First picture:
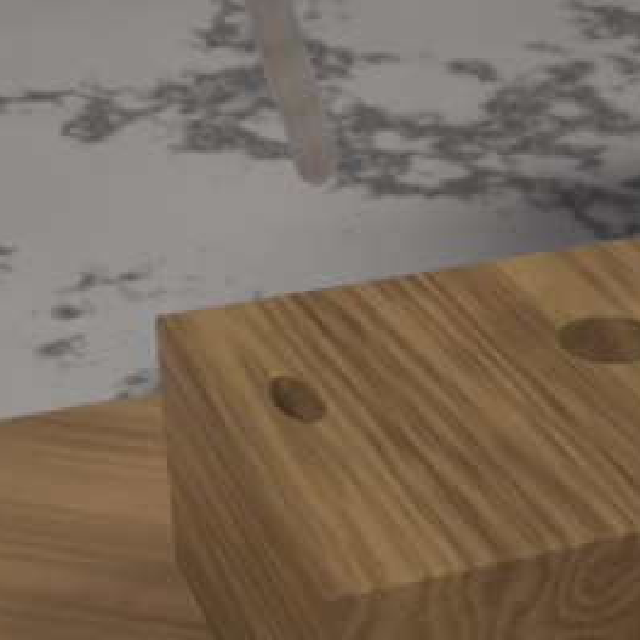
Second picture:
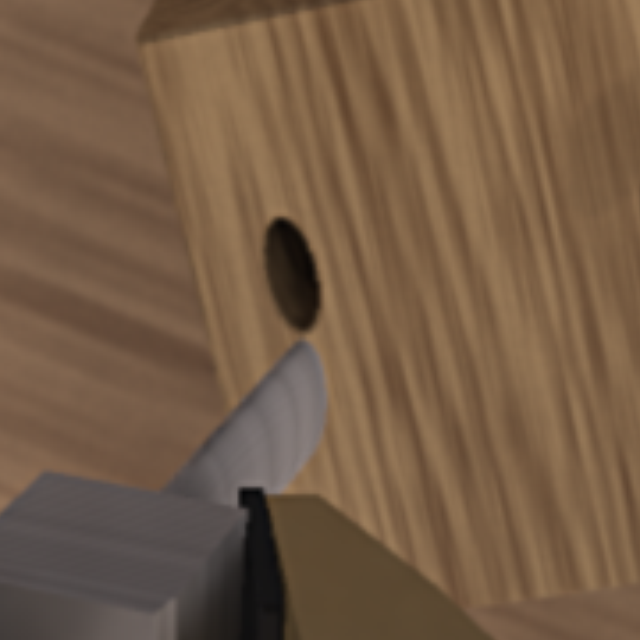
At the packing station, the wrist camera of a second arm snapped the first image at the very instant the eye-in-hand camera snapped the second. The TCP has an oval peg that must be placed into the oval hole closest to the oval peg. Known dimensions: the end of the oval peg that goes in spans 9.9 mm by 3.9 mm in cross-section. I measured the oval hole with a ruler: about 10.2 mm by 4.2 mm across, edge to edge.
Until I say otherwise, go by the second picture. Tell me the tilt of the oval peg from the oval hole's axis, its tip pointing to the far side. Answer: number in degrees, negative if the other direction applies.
-4
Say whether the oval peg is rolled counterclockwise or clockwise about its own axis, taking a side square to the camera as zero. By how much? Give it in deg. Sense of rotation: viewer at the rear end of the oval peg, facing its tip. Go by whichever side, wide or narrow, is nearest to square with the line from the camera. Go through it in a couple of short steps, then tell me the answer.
Across its tip, its midline runs from (277, 395) to (327, 404)
Square to the camera, that would run from (282, 383) to (322, 416)
So it's rolled about 34° counterclockwise
Answer: Counterclockwise, 34°
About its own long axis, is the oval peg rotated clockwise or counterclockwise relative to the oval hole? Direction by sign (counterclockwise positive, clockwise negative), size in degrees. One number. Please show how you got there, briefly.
Across its tip, its midline runs from (277, 395) to (327, 404)
Matched to the oval hole, that would run from (278, 401) to (326, 398)
So it's rolled about 14° clockwise
Answer: -14
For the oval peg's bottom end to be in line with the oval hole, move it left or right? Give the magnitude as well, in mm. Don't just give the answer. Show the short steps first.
Tip at (302, 399), oval hole at (291, 275)
Gap along the axis ≈ 24.2 mm
Pushed straight in, it lands at (321, 290)
Its miss has a component of 32.4 px right
Scale that way ≈ 12.11 px/mm
Offset = 32.4 / 12.11 = 2.7 mm
Answer: Left, 2.7 mm
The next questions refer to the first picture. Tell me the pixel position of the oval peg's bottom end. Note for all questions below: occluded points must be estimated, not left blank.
(316, 162)
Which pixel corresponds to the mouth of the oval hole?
(295, 396)
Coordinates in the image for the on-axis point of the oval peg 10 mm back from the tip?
(284, 56)
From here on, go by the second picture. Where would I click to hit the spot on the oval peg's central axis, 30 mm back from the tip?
(154, 572)
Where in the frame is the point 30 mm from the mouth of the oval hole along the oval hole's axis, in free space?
(262, 412)
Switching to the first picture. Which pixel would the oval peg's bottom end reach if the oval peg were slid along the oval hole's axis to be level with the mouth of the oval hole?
(322, 401)
